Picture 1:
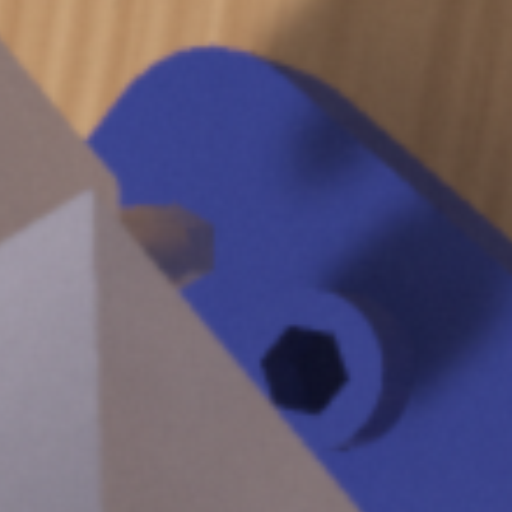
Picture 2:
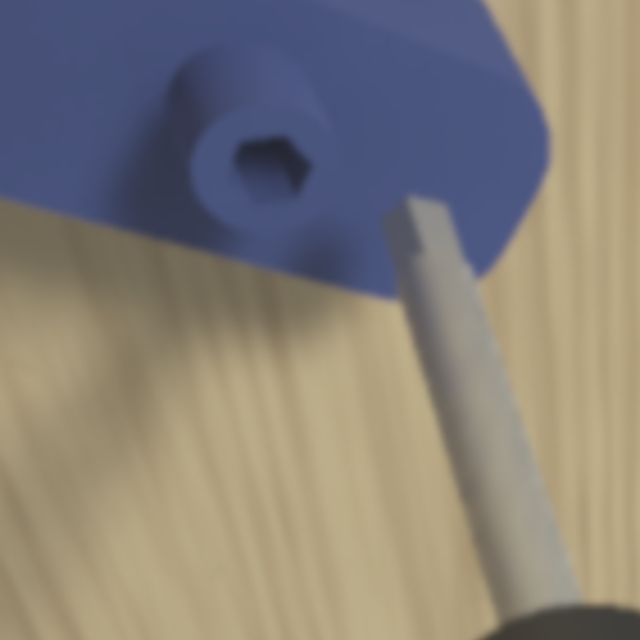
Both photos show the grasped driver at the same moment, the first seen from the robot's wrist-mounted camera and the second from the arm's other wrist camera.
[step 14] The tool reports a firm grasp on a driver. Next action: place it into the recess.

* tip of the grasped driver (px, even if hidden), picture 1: (178, 247)
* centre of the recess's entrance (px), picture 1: (304, 370)
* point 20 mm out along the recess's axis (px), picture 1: (226, 368)
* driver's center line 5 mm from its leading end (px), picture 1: (163, 249)
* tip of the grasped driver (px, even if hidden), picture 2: (417, 225)
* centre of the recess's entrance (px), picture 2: (269, 171)
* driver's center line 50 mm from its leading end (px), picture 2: (520, 548)
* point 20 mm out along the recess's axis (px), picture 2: (327, 305)
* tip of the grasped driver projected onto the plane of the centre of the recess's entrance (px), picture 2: (415, 222)
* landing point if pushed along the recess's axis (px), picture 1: (180, 247)
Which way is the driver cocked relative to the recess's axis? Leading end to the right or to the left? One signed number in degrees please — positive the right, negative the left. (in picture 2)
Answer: 5.3
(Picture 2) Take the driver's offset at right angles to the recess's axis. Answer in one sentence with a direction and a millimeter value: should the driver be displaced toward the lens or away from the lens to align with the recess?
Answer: It should be displaced 12 mm toward the lens.
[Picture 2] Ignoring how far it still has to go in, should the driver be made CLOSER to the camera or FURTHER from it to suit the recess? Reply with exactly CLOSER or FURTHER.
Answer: CLOSER
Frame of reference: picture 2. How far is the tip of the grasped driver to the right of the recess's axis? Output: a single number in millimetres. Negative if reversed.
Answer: 12
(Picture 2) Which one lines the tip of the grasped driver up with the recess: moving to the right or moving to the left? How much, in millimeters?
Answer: left, 12 mm
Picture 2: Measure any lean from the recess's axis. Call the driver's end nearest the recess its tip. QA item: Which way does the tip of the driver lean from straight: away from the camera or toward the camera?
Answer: The tip leans 5.3° away from the camera.
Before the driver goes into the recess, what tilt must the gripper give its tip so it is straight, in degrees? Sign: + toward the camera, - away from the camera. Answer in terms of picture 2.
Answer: +5.3°
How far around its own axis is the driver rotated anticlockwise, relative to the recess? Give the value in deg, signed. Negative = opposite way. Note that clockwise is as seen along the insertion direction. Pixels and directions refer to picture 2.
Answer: -20.2
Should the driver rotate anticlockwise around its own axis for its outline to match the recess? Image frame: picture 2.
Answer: yes
